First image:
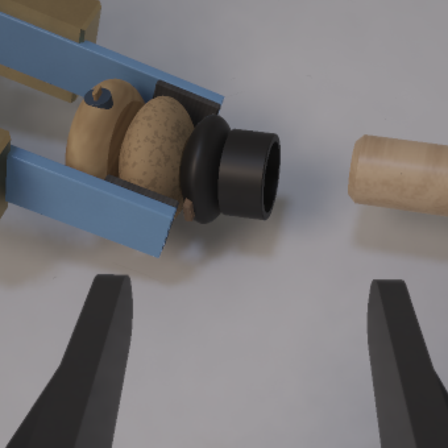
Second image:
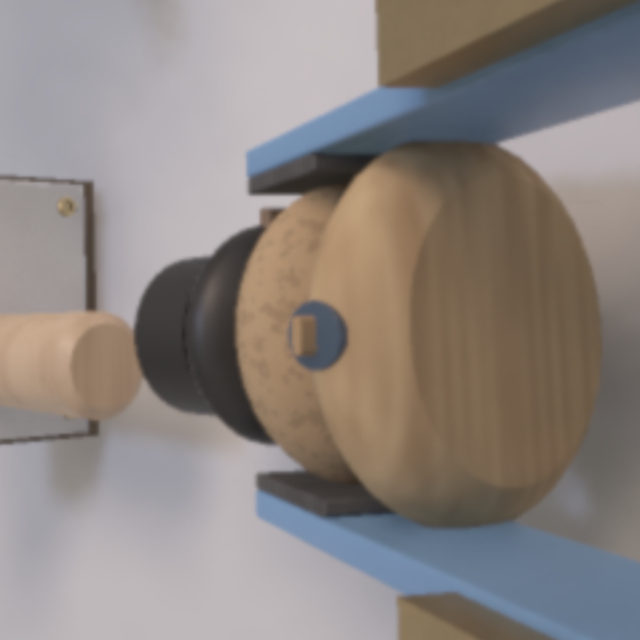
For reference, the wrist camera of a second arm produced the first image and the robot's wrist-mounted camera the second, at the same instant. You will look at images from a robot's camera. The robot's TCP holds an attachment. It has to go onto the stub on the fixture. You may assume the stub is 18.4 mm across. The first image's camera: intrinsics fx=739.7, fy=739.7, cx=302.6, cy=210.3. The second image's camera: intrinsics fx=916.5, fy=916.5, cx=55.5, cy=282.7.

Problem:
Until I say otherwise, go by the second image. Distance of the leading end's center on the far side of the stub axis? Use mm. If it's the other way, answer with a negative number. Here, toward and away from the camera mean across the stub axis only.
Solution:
2.3
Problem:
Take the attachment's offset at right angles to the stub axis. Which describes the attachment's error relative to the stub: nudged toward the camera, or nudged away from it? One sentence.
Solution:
It's nudged away from the camera.
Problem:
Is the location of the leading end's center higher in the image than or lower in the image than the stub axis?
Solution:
Higher
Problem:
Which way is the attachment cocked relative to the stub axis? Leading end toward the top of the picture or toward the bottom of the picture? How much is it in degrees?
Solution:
Down, 1 degree
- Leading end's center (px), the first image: (271, 177)
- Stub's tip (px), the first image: (352, 167)
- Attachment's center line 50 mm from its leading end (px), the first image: (95, 154)
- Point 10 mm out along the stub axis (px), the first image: (315, 162)
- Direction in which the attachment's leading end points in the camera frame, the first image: [0.98, 0.13, -0.14]
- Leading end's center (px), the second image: (196, 335)
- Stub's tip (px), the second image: (106, 365)
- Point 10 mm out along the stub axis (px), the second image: (141, 367)
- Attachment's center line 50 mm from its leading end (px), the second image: (504, 329)
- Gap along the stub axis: 20.9 mm
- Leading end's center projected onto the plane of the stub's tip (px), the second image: (118, 335)
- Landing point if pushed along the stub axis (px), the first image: (348, 188)
